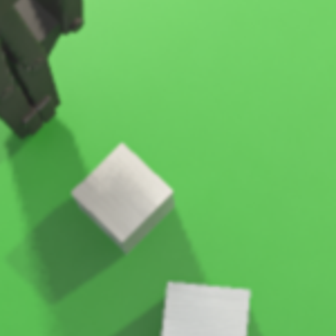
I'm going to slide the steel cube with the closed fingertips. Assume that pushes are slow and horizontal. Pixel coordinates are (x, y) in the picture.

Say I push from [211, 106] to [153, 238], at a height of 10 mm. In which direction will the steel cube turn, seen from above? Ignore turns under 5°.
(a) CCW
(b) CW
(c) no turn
b

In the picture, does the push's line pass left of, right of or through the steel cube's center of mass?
Right of it

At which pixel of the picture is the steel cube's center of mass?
[124, 199]
